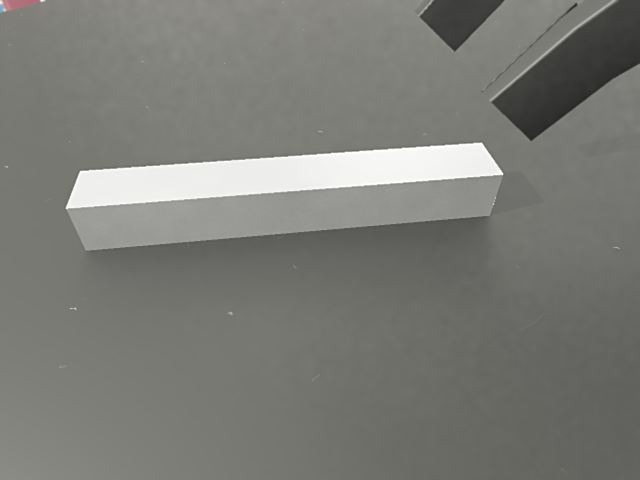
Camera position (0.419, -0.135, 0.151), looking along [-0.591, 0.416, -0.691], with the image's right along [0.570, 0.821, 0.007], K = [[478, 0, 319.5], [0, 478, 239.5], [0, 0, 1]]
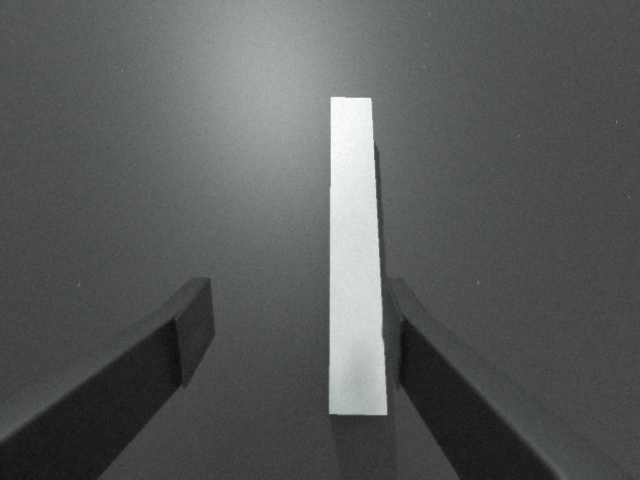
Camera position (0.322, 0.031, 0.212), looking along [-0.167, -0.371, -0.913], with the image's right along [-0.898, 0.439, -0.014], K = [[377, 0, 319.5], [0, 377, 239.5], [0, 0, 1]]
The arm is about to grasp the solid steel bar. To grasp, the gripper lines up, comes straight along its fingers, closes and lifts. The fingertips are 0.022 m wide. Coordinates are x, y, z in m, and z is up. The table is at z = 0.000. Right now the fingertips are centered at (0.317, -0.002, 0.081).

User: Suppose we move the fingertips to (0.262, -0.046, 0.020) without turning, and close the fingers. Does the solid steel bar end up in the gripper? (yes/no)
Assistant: yes

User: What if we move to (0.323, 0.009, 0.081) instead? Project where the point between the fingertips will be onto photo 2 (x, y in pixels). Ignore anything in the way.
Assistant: (293, 344)

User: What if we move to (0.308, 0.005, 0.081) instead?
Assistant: (328, 314)

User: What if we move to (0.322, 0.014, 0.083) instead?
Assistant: (302, 358)

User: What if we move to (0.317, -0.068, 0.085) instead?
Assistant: (230, 163)
